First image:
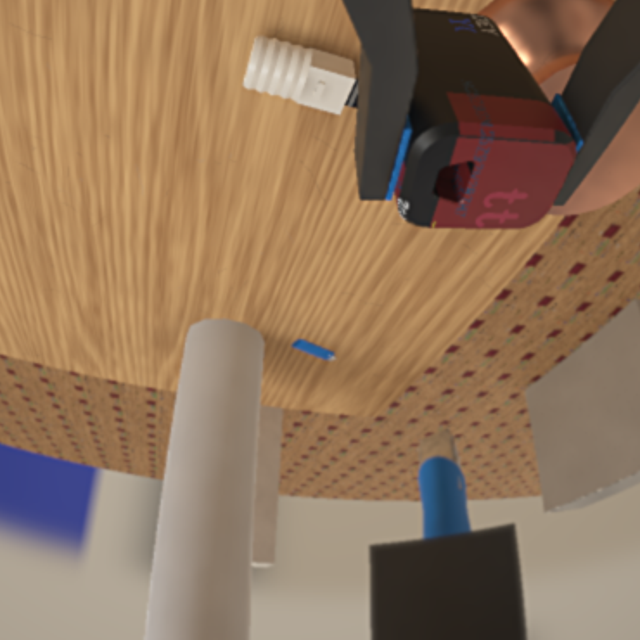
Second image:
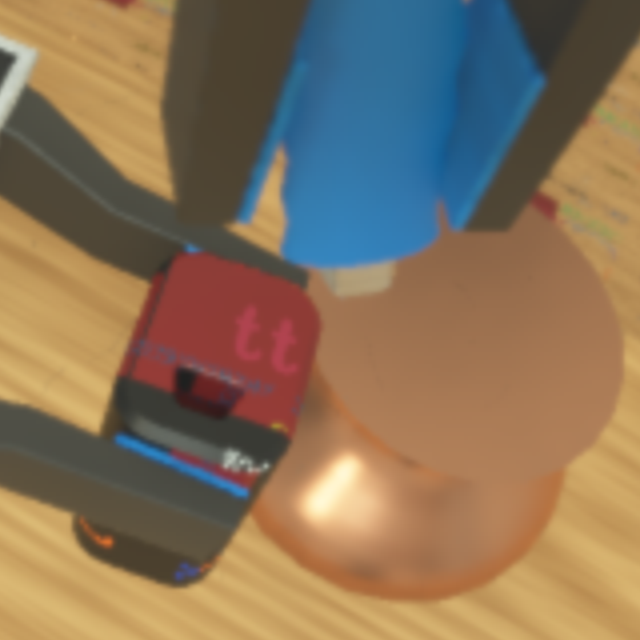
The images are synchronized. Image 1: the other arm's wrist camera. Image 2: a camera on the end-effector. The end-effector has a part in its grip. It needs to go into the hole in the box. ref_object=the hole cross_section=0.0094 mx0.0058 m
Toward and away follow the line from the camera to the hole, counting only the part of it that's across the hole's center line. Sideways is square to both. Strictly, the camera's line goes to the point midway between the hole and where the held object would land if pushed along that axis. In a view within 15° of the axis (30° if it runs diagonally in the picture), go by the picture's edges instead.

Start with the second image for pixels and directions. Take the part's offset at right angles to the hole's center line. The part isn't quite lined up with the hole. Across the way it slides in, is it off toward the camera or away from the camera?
toward

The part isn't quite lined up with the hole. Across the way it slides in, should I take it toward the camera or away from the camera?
away

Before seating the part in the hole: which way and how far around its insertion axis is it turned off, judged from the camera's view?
counterclockwise 23°

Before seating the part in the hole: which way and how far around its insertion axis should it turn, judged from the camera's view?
clockwise 23°

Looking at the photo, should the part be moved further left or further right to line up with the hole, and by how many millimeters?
Further left, 9.5 mm

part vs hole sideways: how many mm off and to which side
9.5 mm, right

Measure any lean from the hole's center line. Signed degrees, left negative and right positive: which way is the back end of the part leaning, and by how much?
-13°
